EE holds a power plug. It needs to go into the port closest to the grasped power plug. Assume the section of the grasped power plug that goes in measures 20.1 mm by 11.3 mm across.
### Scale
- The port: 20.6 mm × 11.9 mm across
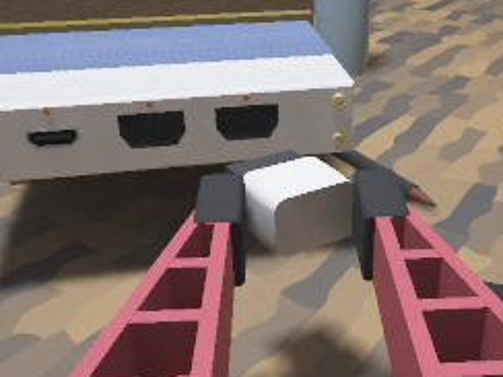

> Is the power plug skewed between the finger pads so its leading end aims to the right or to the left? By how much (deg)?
Left, 29°

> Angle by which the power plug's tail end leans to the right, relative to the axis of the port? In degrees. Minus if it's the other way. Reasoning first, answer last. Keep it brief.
Leading end at (260, 176)
20 mm back along its center line: (296, 204)
If it were straight, that would be at (270, 210)
The difference has a component of 27.2 px to the right
At about 3.97 px/mm, that's 27.2 / 3.97 = 6.9 mm
Its tail end leans asin(6.9 / 20) = 20° that way, so its leading end points to the left
So: 20
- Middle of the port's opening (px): (247, 122)
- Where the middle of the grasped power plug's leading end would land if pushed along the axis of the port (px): (242, 119)
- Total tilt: 20°
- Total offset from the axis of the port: 1.9 mm
